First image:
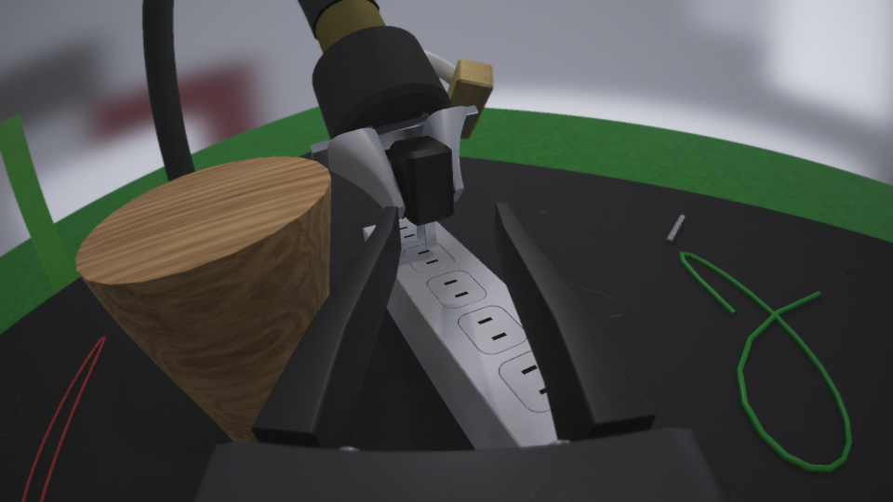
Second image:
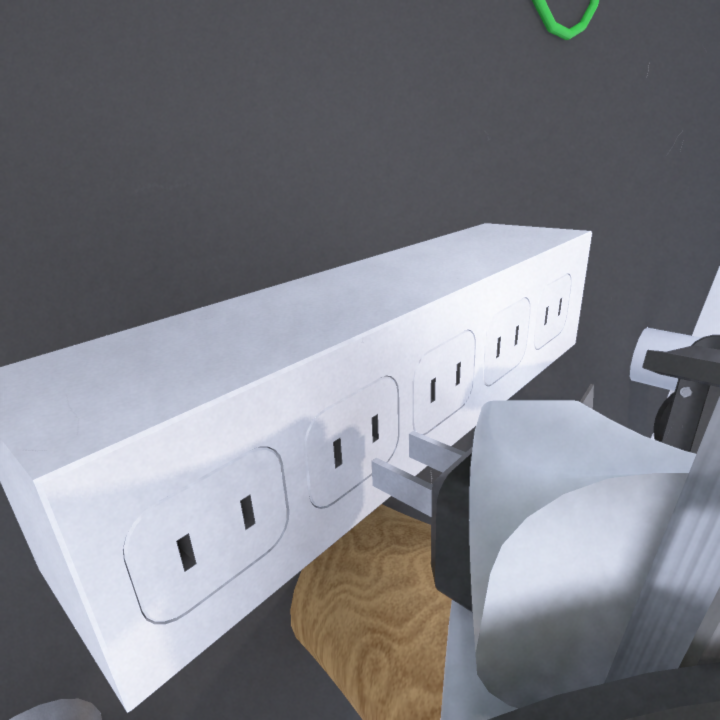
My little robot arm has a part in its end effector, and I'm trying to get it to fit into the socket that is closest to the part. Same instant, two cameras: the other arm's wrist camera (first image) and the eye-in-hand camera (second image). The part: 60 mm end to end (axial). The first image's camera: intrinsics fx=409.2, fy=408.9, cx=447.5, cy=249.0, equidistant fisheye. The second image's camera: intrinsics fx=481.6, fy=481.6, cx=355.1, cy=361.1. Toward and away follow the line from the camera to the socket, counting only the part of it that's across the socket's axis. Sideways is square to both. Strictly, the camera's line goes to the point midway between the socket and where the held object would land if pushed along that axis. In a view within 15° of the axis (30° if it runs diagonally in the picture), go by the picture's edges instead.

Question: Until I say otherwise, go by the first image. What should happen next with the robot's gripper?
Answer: It's lined up and straight, so slide it straight in.
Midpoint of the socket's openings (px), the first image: [428, 256]
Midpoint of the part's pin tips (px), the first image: [426, 242]
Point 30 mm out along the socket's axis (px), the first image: [424, 211]
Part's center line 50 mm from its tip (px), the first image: [420, 160]
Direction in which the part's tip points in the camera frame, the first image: [0.04, 0.86, 0.51]
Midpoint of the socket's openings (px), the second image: [357, 440]
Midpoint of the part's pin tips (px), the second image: [392, 456]
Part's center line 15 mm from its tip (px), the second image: [452, 484]
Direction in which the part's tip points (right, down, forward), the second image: [-0.74, -0.24, 0.63]
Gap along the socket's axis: 10.2 mm
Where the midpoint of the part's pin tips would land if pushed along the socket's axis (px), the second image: [357, 440]
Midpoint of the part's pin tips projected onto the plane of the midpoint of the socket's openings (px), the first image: [428, 256]
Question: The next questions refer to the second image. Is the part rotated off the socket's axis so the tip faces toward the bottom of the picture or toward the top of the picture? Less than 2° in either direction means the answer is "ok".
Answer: ok
